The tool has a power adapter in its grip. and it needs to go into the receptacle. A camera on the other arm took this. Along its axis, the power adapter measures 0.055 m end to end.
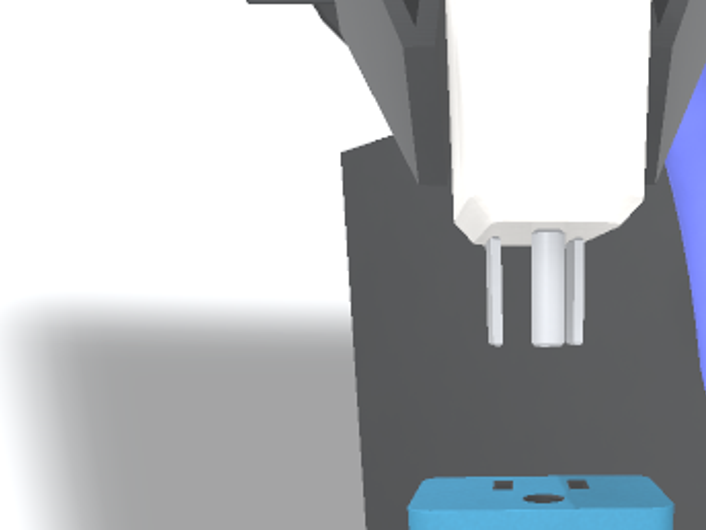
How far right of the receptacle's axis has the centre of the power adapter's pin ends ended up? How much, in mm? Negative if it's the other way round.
-0.1
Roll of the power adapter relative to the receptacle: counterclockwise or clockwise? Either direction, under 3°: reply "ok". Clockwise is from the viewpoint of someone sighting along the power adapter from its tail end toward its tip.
Counterclockwise
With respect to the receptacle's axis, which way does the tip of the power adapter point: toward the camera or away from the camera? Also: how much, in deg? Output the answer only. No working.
0°
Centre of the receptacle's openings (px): (541, 491)
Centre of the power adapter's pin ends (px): (540, 345)
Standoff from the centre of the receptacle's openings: 22.5 mm
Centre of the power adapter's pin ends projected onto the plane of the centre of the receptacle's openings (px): (541, 491)
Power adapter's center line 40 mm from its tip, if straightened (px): (539, 32)
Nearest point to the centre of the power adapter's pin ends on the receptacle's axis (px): (541, 345)
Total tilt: 0°
